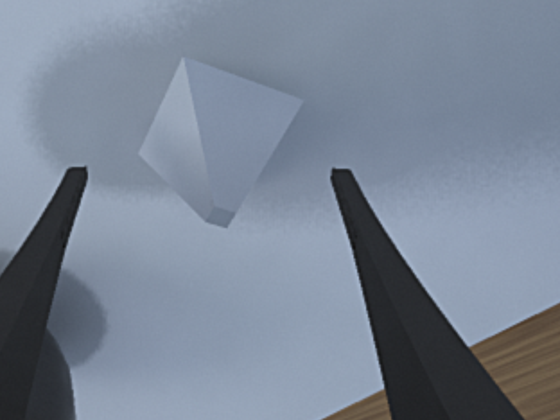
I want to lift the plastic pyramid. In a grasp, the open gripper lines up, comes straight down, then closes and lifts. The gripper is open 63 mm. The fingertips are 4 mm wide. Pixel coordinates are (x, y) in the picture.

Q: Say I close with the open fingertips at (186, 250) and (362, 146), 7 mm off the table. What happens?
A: The fingers miss it, and close on air.
